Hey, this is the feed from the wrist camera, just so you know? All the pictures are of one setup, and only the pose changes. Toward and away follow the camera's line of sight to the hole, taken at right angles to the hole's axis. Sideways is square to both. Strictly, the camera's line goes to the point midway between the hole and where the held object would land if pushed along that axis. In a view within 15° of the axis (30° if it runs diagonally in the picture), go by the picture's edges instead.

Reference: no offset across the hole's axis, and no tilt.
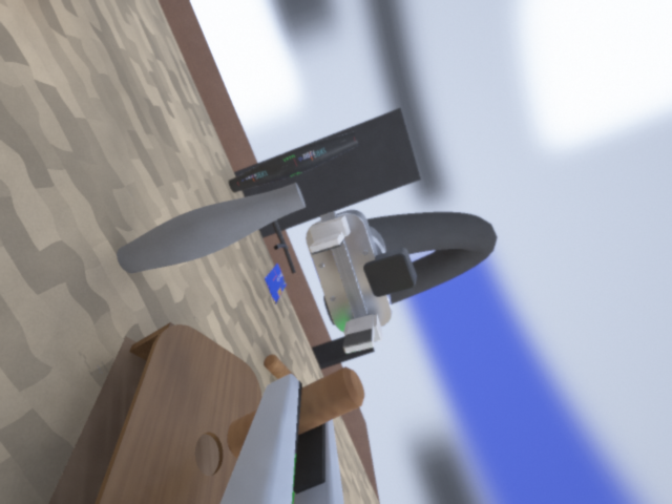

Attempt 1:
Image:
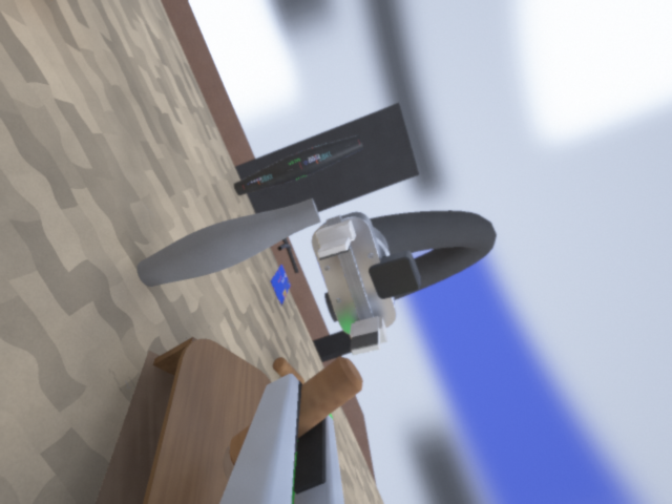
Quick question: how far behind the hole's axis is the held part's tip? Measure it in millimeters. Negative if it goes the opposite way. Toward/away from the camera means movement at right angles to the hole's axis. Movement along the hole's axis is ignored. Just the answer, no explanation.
-10.4
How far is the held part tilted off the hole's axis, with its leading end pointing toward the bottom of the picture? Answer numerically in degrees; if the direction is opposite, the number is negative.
11
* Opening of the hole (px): [235, 463]
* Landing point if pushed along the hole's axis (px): [213, 468]

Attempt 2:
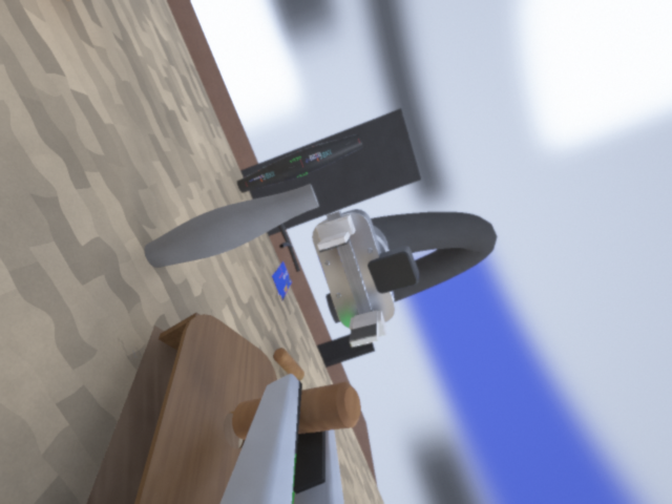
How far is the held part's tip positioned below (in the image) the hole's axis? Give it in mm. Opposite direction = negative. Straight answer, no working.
-1.8
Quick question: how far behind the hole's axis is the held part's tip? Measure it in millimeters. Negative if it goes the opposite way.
-5.1
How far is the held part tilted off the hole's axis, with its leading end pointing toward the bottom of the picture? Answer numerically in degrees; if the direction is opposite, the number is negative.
-11
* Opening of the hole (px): [235, 429]
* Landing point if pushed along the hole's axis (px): [225, 428]

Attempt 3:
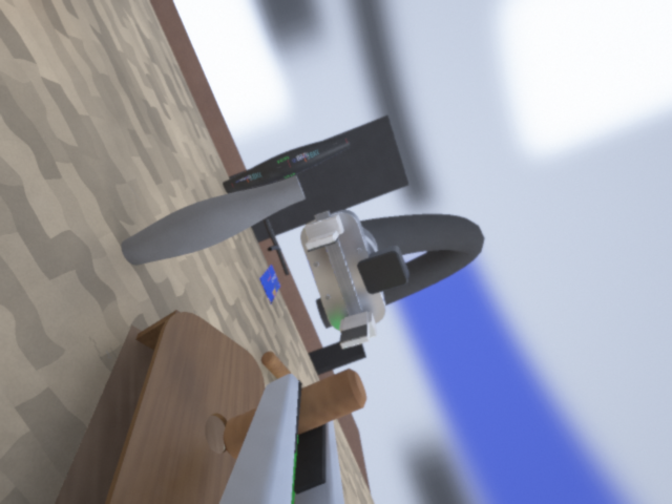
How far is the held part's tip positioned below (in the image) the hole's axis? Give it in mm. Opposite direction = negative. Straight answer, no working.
3.6
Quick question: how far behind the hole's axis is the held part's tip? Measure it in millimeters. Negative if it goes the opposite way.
-4.9
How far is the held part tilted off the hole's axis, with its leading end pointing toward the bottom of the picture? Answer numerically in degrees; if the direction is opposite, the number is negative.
-4
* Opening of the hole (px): [218, 432]
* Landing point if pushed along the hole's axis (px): [211, 449]

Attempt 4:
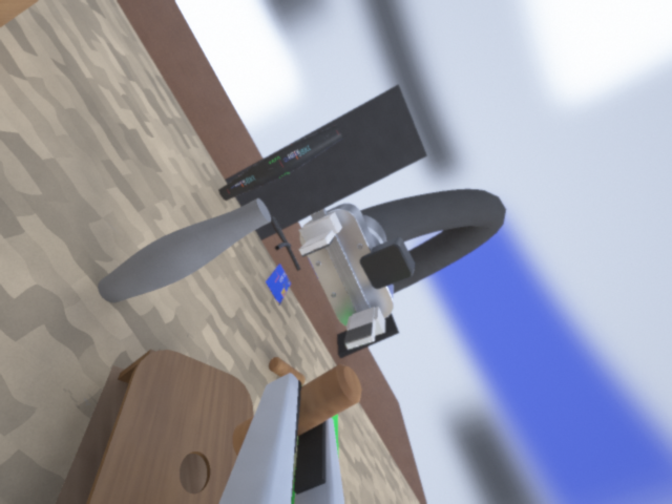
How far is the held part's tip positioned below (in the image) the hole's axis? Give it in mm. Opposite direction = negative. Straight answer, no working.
-0.2
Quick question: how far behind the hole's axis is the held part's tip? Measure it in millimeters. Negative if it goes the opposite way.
0.1
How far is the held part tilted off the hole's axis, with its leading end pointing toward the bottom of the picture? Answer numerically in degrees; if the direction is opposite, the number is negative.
0
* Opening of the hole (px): [195, 471]
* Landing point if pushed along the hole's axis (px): [195, 471]

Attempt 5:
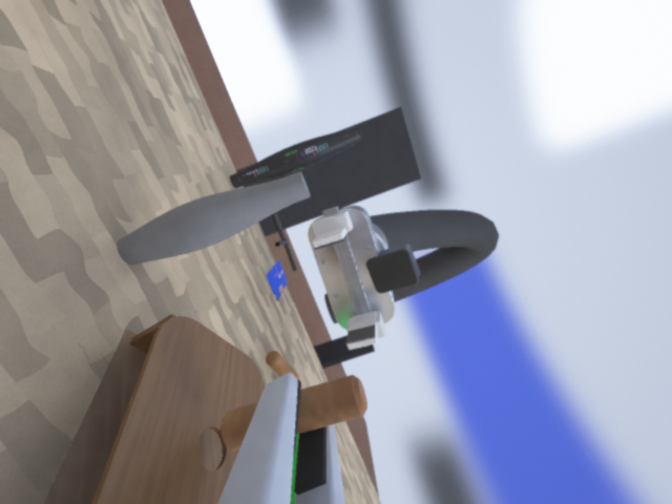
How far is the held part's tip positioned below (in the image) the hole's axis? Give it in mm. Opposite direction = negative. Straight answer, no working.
-2.5
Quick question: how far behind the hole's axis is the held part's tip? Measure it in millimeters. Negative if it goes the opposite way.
0.2
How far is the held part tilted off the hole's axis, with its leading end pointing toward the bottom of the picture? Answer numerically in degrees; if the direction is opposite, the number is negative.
-9
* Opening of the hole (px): [212, 447]
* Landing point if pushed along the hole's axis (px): [211, 438]

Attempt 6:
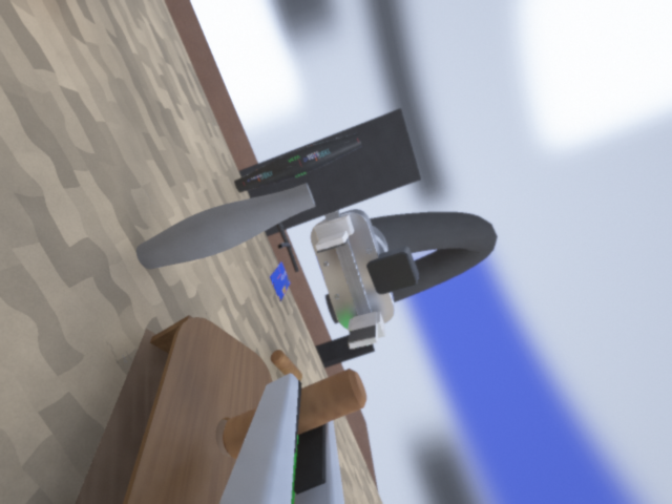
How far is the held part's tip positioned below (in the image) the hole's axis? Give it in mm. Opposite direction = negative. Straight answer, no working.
1.1
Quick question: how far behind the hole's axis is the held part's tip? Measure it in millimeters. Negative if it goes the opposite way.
-9.8
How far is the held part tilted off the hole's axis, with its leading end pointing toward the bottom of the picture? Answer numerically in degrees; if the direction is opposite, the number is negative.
-2
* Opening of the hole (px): [228, 436]
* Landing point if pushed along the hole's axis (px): [209, 449]

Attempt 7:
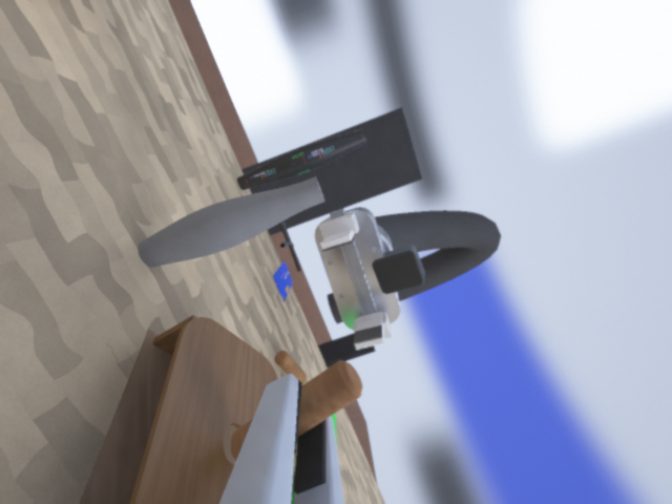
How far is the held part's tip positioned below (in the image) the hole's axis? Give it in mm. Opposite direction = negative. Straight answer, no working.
2.2
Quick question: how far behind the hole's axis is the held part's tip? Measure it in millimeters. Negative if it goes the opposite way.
-2.5
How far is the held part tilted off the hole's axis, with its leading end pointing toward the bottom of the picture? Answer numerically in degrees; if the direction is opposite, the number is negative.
7
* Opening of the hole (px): [236, 443]
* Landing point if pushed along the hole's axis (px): [232, 453]
